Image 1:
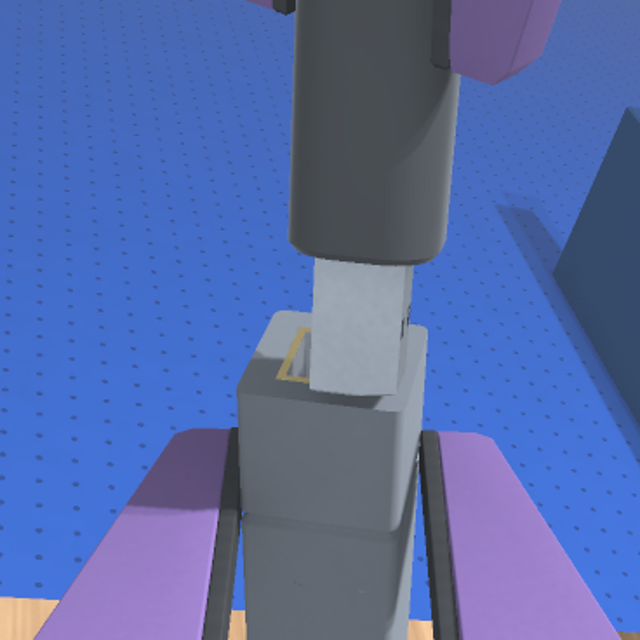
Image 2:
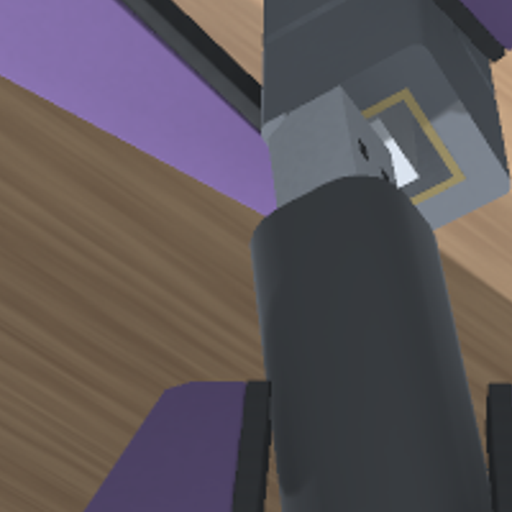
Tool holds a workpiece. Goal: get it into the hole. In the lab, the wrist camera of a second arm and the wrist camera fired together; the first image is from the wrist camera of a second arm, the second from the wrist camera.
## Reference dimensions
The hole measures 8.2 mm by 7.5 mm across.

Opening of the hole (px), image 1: [336, 357]
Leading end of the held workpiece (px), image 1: [359, 380]
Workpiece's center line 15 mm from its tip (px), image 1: [369, 209]
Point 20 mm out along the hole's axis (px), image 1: [339, 144]
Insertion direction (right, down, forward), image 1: [-0.03, 0.81, 0.58]
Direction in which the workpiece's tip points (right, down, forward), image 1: [-0.06, 0.90, 0.43]
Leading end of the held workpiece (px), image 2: [325, 138]
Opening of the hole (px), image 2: [388, 159]
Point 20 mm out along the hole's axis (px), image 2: [400, 307]
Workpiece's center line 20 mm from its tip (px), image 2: [356, 318]
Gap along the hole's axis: 0.8 mm
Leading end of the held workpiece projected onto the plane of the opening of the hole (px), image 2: [325, 132]
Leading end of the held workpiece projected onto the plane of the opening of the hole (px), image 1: [359, 388]
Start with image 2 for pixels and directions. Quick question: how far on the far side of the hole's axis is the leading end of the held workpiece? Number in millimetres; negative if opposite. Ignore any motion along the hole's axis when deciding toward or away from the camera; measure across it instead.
-2.8
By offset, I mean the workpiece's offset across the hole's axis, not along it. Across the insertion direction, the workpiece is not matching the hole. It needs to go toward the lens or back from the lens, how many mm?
Back from the lens, 2.8 mm.
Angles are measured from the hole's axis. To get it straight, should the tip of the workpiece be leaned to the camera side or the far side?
Lean it 9° to the far side.
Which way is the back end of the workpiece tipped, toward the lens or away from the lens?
Away from the lens
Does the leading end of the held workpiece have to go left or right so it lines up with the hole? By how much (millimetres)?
4.9 mm right
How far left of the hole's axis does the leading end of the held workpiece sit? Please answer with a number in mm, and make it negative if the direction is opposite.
4.9
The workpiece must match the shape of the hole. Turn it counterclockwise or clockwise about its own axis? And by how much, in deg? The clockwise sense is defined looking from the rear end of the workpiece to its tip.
0°
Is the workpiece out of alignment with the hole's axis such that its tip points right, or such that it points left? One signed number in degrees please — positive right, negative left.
-5
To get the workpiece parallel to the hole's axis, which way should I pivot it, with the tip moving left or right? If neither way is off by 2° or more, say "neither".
Right
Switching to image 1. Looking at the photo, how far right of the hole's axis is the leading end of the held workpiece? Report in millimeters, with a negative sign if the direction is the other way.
2.1
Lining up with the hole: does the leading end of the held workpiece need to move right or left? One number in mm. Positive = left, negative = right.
2.1
